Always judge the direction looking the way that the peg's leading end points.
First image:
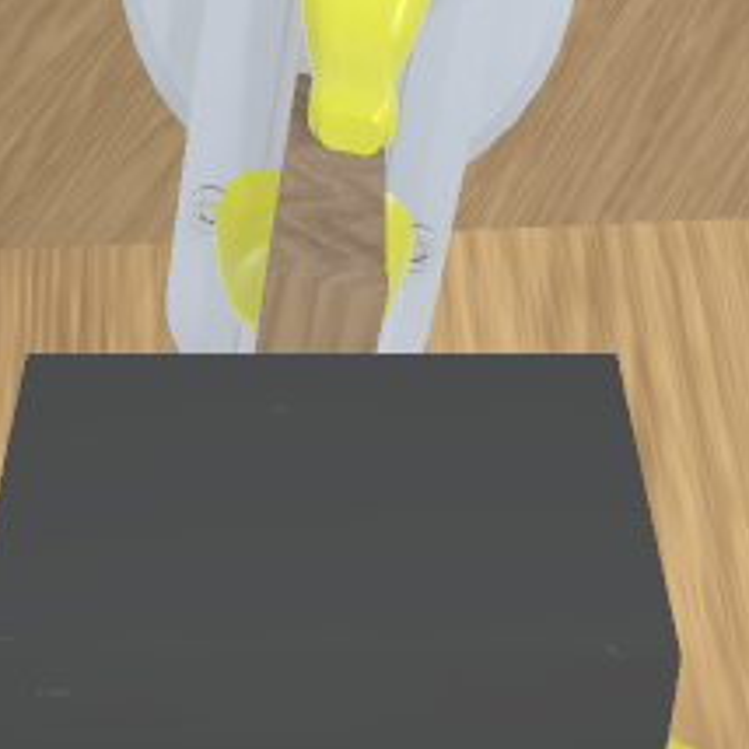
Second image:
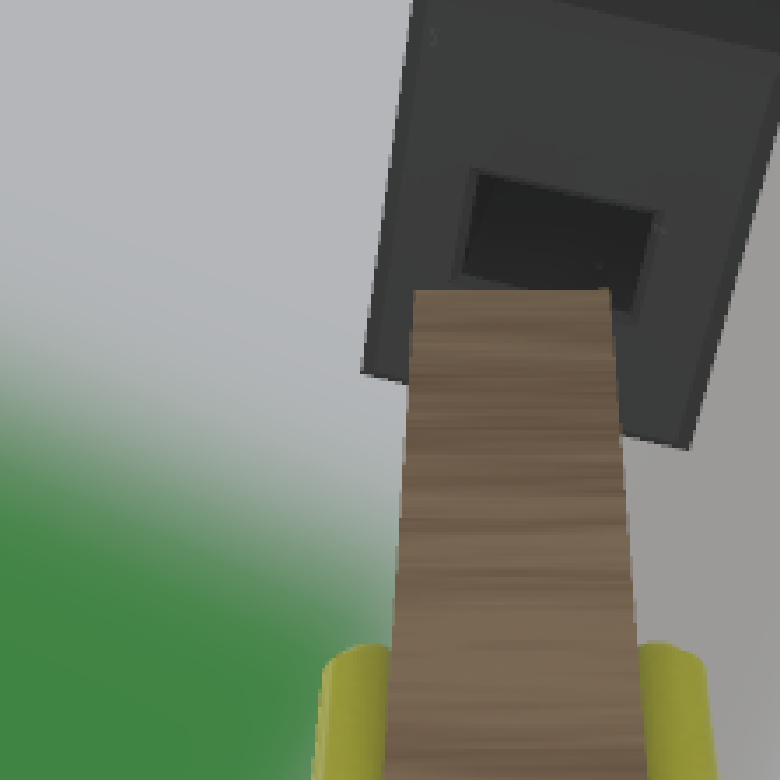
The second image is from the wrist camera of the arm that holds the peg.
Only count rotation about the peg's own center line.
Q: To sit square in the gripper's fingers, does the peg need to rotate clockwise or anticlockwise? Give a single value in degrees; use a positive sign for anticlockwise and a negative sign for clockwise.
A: 0.0
